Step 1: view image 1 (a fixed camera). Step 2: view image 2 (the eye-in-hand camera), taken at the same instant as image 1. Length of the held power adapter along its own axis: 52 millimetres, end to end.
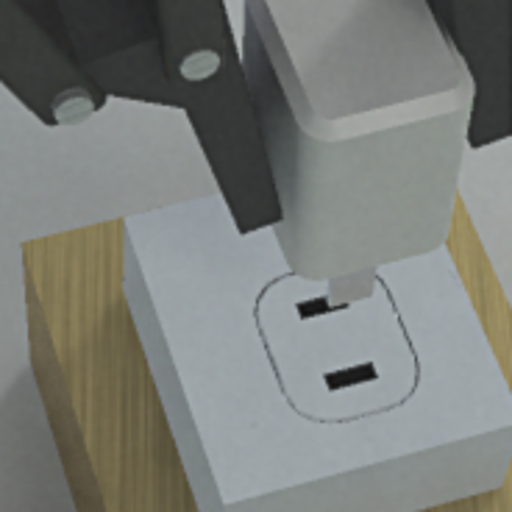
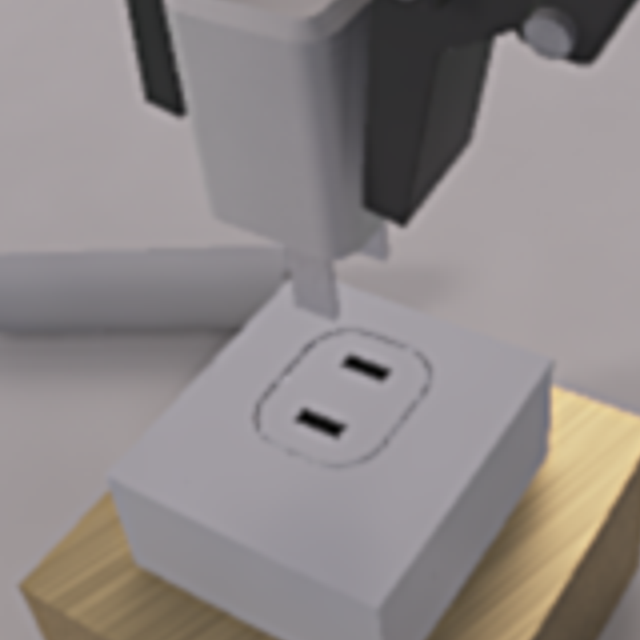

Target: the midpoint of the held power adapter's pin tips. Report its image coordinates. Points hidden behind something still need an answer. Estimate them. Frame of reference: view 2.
(343, 282)
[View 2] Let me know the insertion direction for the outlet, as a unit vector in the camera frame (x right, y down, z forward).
[0.11, 0.81, 0.58]
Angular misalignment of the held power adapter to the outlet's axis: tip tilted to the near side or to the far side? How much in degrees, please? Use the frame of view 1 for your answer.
1° to the near side
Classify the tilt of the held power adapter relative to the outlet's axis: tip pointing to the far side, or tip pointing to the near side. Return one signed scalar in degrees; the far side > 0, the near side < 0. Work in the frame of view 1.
-1
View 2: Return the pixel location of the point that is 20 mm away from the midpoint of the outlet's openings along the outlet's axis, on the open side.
(330, 297)
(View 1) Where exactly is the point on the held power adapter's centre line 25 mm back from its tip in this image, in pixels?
(345, 158)
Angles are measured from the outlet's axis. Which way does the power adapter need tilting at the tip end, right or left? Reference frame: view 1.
Left
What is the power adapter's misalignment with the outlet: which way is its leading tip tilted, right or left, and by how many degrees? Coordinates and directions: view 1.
Right, 2 degrees
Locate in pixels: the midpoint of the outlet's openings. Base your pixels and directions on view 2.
(343, 395)
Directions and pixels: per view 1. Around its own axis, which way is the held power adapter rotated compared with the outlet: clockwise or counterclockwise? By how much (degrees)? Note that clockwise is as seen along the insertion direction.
0°
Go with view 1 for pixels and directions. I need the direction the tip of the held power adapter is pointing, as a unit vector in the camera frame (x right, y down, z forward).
[-0.01, 0.57, 0.82]
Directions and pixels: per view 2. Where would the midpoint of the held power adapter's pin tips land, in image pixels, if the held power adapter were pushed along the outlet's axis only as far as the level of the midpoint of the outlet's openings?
(357, 400)
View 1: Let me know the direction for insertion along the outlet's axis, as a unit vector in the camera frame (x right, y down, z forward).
[-0.03, 0.54, 0.84]
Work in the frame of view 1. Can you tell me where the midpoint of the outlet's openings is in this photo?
(336, 340)
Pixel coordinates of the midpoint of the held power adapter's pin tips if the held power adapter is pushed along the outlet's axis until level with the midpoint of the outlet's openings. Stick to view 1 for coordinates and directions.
(320, 344)
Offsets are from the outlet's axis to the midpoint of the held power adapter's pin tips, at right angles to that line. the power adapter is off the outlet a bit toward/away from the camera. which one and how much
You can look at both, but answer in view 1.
toward, 1.2 mm
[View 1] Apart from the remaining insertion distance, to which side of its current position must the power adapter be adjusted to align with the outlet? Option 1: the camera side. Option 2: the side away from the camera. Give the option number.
2
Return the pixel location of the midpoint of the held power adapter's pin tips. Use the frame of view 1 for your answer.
(334, 262)
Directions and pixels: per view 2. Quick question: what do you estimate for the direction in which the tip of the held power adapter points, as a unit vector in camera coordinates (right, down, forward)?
[0.11, 0.78, 0.61]
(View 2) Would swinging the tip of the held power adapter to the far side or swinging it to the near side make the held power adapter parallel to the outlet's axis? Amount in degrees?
2° to the near side
